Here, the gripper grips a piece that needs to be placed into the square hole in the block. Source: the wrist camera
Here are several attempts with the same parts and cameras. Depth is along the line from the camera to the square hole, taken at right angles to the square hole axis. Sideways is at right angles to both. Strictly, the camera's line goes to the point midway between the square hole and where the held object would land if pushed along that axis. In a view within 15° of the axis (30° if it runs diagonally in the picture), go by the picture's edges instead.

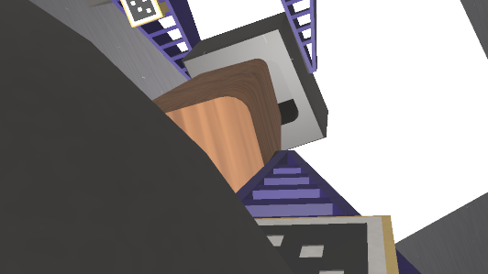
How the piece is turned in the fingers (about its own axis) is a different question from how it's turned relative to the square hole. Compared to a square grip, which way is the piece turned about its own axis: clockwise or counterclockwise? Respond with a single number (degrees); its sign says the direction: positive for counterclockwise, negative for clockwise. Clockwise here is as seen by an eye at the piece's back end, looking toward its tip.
14
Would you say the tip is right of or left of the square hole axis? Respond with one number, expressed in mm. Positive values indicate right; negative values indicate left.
-7
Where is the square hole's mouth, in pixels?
(255, 99)

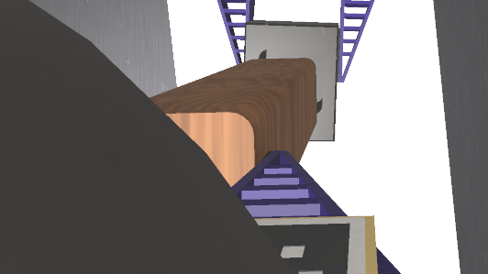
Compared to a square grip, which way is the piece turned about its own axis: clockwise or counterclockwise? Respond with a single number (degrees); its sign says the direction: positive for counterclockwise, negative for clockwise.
0
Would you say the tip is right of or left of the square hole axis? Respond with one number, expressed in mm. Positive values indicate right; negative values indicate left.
-2
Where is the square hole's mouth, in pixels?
(290, 82)

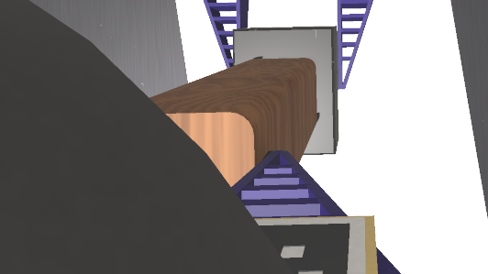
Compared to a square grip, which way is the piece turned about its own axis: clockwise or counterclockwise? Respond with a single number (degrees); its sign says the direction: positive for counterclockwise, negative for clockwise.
0
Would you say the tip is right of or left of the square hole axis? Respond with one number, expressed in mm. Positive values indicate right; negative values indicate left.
0
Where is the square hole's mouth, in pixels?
(284, 90)

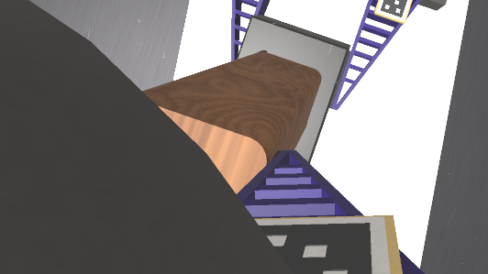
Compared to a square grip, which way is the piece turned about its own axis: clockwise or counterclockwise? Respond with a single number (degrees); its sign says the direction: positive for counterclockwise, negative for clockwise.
-20
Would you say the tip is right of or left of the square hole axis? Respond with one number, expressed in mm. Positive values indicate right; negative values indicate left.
0
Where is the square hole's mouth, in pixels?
(279, 93)

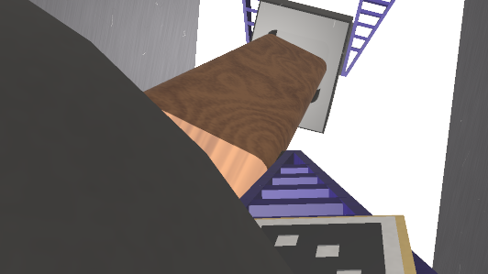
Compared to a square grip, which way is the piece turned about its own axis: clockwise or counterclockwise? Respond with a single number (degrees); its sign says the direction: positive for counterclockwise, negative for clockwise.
-28
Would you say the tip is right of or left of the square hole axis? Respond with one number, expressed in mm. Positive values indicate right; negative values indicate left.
0
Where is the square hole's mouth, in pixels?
(292, 66)

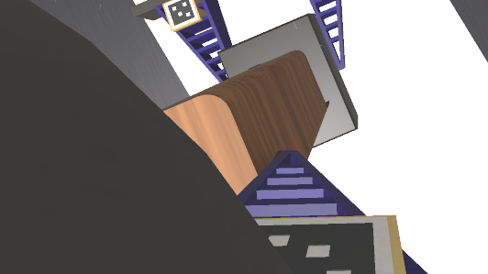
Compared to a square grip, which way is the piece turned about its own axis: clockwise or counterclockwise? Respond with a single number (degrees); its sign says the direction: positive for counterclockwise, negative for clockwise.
22
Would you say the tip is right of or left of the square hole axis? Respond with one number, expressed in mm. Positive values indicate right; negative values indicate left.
0
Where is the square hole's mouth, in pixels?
(287, 89)

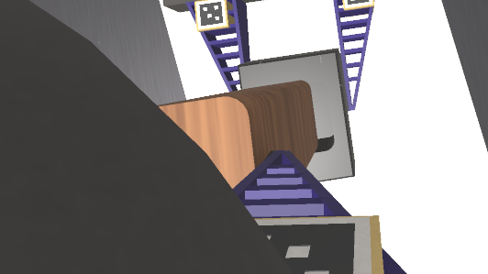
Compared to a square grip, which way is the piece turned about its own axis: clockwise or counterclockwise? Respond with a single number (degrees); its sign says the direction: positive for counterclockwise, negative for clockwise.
7
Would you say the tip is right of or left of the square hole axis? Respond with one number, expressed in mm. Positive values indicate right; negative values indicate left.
-7
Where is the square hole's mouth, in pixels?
(296, 120)

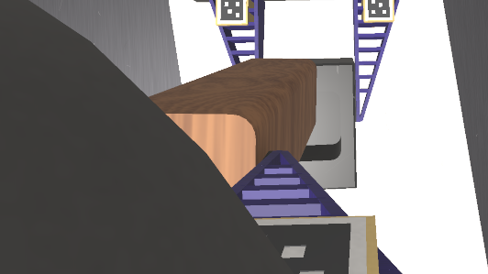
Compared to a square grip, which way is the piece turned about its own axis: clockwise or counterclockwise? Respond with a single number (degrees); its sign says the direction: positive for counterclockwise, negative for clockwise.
-2
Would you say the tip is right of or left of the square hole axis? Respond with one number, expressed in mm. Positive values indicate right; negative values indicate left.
-11
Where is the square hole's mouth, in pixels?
(306, 126)
